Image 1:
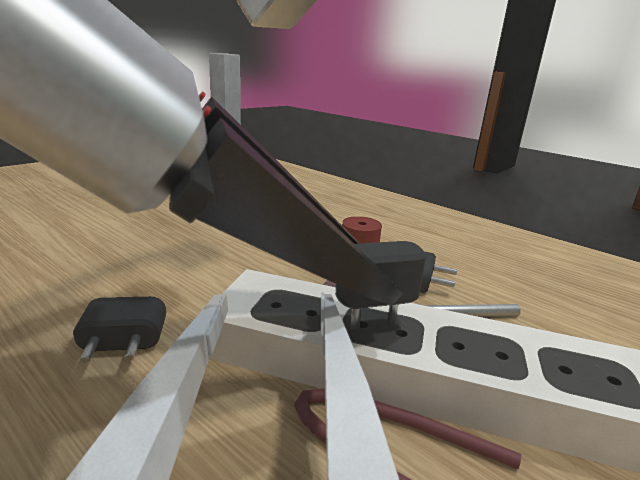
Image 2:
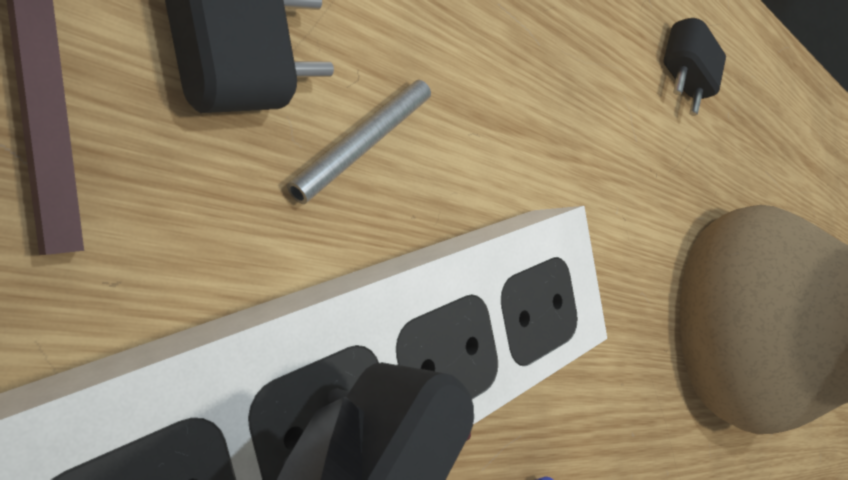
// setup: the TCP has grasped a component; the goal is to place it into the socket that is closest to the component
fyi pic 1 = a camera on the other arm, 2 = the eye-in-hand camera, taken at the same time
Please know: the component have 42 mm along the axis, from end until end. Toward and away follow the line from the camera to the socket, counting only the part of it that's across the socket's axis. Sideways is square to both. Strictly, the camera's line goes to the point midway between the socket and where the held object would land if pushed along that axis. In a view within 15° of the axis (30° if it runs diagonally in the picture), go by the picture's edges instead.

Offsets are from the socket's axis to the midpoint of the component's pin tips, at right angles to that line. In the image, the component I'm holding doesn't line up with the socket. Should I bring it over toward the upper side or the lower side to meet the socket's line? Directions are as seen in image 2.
upper

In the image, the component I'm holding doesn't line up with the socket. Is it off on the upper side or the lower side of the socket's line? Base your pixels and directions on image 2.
lower

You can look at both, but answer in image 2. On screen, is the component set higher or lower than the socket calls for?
lower

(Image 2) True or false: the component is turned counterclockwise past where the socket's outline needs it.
True

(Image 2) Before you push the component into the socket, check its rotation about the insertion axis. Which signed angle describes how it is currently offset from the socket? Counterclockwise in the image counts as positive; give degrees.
+32.9°

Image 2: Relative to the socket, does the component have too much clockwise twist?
No.

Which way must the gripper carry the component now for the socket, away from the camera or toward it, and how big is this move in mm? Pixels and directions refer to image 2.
Away from the camera, 3.3 mm.
